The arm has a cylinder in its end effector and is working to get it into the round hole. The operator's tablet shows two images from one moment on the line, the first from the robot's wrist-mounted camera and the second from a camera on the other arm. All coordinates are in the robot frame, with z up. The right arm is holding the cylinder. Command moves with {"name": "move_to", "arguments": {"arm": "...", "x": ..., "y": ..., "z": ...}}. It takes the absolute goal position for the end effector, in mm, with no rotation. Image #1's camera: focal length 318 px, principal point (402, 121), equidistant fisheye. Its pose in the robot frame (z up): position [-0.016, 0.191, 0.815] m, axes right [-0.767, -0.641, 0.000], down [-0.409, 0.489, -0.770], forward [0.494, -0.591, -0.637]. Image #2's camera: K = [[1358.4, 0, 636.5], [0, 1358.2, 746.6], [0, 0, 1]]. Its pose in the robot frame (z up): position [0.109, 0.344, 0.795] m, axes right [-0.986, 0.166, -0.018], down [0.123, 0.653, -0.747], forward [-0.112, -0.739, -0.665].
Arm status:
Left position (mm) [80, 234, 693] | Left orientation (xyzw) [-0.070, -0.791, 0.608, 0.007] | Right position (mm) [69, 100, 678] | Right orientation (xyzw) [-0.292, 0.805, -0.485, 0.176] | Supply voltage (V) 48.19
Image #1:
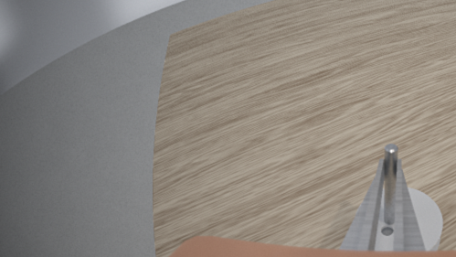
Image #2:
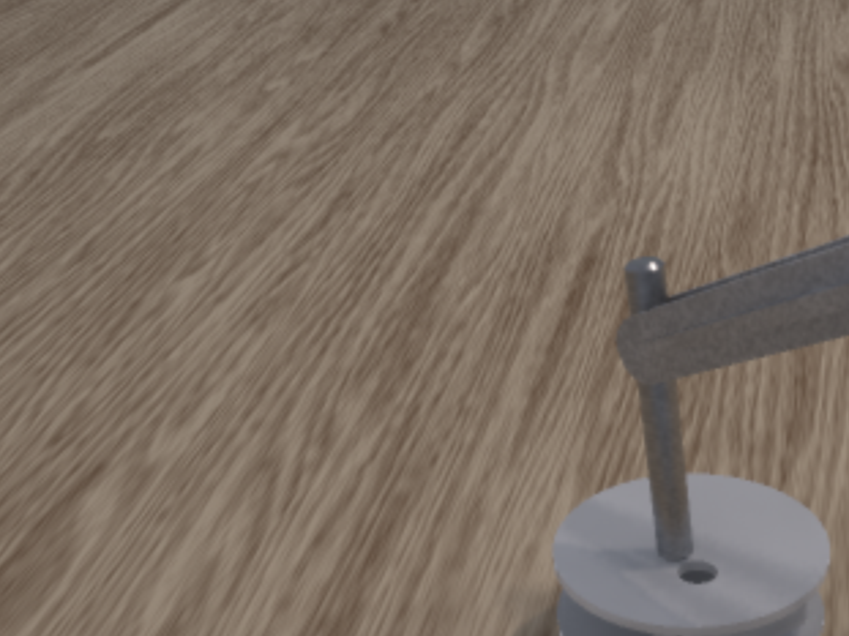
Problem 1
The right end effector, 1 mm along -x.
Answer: {"name": "move_to", "arguments": {"arm": "right", "x": 68, "y": 100, "z": 678}}

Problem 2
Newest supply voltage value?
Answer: 48.19 V

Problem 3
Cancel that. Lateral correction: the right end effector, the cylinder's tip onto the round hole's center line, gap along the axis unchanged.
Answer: {"name": "move_to", "arguments": {"arm": "right", "x": 66, "y": 106, "z": 678}}
